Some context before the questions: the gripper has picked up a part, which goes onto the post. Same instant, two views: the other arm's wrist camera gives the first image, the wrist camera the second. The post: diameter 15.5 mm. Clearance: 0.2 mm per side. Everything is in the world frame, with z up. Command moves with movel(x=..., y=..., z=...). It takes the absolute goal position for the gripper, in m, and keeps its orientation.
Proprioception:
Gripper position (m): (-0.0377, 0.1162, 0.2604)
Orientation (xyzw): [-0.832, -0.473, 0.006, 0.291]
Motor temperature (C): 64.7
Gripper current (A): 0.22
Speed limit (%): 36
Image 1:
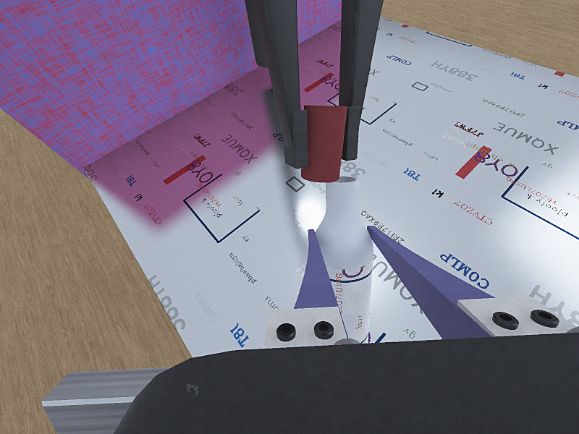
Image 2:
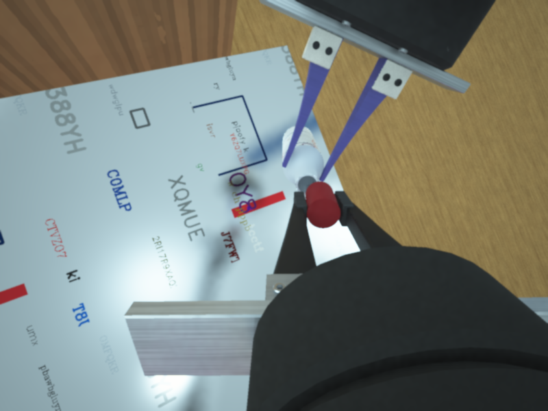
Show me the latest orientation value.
[-0.832, -0.473, 0.006, 0.291]
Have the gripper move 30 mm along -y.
movel(x=-0.0377, y=0.0862, z=0.2604)
